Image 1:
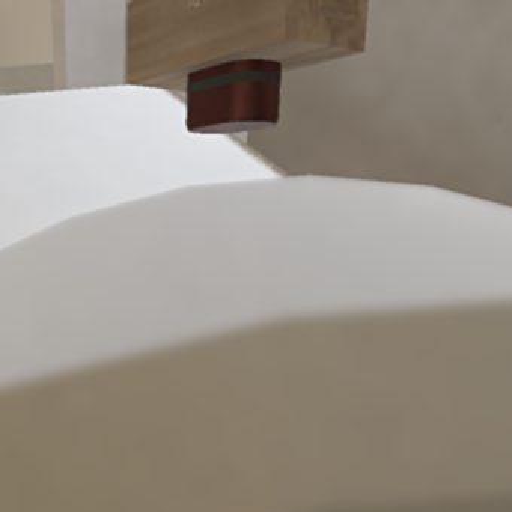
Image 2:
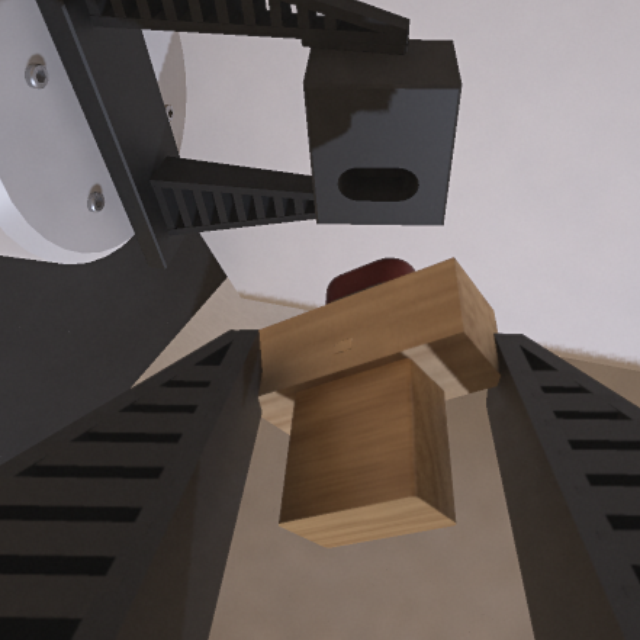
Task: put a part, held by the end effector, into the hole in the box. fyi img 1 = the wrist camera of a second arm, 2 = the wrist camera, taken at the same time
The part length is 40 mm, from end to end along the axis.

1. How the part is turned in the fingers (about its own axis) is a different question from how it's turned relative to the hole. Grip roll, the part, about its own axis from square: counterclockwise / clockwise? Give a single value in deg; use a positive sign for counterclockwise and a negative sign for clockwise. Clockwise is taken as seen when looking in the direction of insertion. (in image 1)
31
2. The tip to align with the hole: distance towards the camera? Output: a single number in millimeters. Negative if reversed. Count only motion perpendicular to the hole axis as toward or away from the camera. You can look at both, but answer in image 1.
-1.0
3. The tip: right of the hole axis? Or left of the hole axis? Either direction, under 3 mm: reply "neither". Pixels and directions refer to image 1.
neither
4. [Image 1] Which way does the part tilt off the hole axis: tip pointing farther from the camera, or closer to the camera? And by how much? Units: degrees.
0°
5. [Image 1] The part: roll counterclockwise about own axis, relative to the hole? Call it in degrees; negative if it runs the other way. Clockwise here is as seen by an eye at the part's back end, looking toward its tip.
31
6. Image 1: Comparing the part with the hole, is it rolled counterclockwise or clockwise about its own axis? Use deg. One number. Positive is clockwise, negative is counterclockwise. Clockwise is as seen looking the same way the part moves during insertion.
-31
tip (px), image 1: (230, 128)
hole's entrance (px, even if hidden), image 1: (223, 295)
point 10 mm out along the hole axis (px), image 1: (225, 236)
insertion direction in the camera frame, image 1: [0.00, 0.98, 0.21]
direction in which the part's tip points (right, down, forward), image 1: [0.00, 0.98, 0.21]
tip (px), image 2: (371, 281)
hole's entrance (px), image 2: (378, 185)
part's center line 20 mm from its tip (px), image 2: (369, 381)
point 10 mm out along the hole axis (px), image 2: (377, 216)
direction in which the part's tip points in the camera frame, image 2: [0.01, -0.68, 0.73]
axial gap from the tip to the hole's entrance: 27.3 mm
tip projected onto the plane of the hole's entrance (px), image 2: (373, 184)
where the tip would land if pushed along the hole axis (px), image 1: (224, 296)
